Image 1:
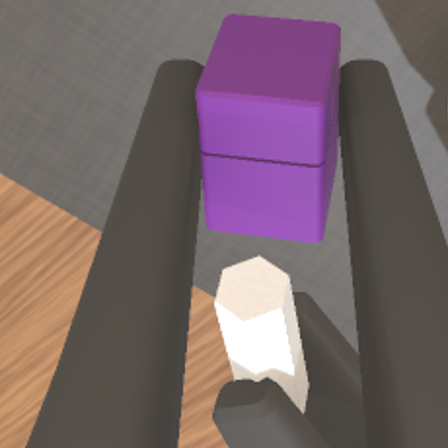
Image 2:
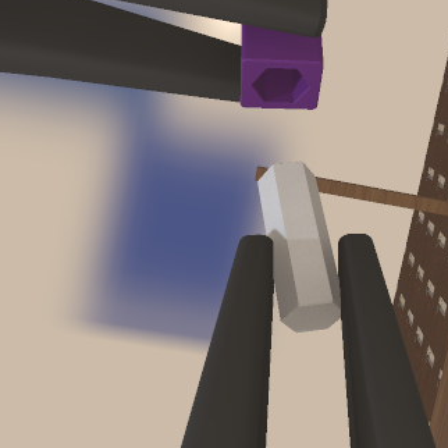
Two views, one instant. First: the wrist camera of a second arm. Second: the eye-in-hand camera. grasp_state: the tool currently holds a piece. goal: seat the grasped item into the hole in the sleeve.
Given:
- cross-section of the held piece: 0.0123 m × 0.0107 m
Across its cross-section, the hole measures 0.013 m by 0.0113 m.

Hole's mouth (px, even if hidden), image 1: (274, 191)
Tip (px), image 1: (251, 288)
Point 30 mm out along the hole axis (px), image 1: (277, 331)
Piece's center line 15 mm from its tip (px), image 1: (263, 341)
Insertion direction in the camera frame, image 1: [-0.02, -0.85, -0.53]
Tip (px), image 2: (286, 178)
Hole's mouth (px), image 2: (280, 86)
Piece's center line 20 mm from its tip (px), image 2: (302, 257)
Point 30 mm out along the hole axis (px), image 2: (283, 199)
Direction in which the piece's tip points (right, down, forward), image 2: [-0.18, -0.78, 0.60]
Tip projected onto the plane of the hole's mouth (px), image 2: (284, 98)
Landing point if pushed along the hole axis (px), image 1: (247, 183)
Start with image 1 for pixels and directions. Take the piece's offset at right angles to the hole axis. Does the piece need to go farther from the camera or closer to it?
Closer to the camera, by 1.9 mm.
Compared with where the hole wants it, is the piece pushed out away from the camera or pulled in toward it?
Pushed out
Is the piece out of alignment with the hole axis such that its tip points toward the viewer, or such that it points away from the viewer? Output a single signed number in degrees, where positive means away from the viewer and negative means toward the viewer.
-6
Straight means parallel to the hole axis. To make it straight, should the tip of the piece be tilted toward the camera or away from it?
The tip should be tilted 6° away from the camera.
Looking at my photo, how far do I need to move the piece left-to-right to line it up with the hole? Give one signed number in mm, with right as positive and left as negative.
+3.8 mm
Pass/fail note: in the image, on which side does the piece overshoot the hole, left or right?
Left
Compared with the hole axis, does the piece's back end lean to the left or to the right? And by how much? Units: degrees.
6° right
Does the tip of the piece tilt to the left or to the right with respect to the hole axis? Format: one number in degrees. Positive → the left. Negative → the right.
6
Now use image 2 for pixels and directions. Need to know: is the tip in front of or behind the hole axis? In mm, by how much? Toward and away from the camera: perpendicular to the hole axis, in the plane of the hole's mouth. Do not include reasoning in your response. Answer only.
4.2 mm behind
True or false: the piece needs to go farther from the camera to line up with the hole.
False
